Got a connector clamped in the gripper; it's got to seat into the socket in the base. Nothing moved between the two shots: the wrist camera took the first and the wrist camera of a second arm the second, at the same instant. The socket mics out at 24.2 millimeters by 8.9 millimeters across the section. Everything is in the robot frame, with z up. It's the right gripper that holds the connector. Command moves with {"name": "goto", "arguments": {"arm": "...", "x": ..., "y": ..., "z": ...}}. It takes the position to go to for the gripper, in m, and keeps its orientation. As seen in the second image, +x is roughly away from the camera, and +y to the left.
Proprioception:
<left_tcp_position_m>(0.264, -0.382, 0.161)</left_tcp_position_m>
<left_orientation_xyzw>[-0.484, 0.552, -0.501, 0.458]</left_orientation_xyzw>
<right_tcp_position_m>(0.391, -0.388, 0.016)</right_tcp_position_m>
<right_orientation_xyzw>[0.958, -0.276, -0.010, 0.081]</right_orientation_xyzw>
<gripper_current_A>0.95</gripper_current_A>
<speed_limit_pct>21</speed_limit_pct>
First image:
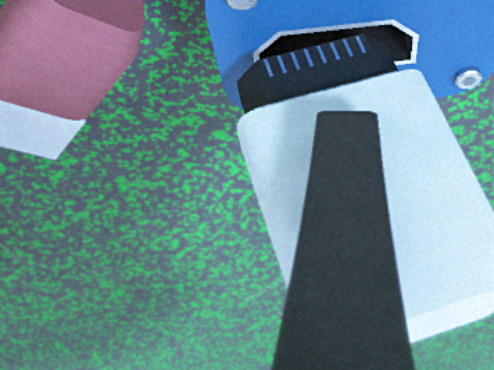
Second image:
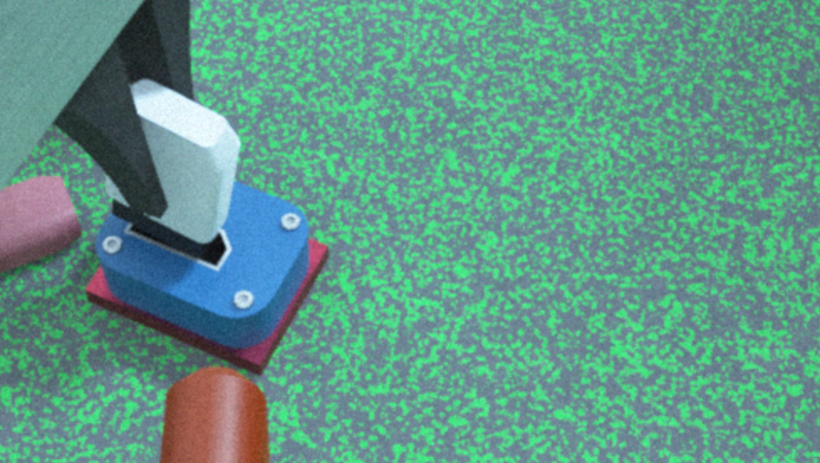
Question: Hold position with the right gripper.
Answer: {"name": "goto", "arguments": {"arm": "right", "x": 0.391, "y": -0.388, "z": 0.016}}
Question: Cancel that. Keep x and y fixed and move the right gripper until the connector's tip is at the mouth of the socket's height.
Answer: {"name": "goto", "arguments": {"arm": "right", "x": 0.391, "y": -0.388, "z": 0.014}}
